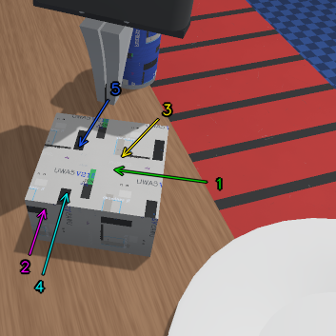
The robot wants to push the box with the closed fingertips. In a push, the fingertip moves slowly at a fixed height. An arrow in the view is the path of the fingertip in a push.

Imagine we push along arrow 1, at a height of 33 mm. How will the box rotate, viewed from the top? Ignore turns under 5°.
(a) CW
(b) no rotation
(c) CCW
c
